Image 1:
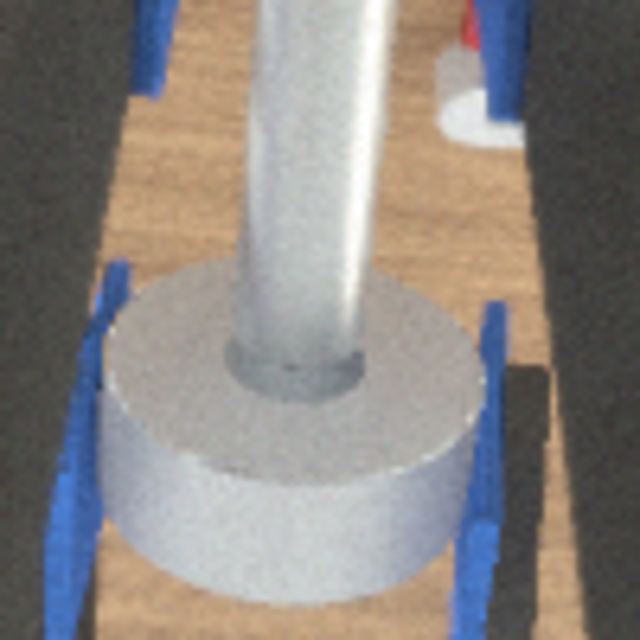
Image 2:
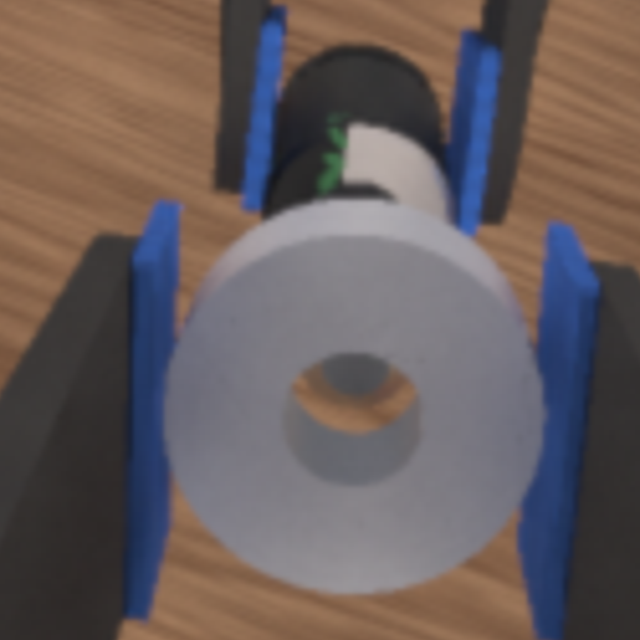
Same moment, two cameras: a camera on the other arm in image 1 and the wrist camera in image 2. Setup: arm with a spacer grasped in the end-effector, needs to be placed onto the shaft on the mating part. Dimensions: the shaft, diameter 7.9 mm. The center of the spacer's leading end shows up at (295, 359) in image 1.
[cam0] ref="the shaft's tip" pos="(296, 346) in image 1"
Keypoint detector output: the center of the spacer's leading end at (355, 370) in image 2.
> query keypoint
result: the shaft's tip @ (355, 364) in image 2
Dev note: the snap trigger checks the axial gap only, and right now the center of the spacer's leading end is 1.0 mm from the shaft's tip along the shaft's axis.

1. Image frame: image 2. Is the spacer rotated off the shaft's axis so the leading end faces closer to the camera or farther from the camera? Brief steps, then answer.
Leading end at (355, 370)
10 mm back along its center line: (352, 423)
If it were straight, that would be at (354, 435)
The difference has a component of 12.3 px closer to the camera
At about 14.94 px/mm, that's 12.3 / 14.94 = 0.8 mm
Its rear end leans asin(0.8 / 10) = 5° that way, so its leading end points farther from the camera
=> farther

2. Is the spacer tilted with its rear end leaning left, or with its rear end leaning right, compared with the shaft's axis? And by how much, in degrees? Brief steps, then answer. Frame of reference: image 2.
Leading end at (355, 370)
10 mm back along its center line: (352, 423)
If it were straight, that would be at (354, 435)
The difference has a component of 1.8 px left
At about 16.49 px/mm, that's 1.8 / 16.49 = 0.1 mm
Its rear end leans asin(0.1 / 10) = 1° that way, so its leading end points right
=> left, 1 deg
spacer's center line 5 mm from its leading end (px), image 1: (287, 423)
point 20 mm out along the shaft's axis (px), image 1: (276, 572)
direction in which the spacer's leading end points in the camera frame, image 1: [0.07, -0.89, -0.45]
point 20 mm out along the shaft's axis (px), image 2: (353, 504)
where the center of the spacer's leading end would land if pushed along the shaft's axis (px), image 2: (355, 364)
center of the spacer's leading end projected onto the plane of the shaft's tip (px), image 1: (296, 346)
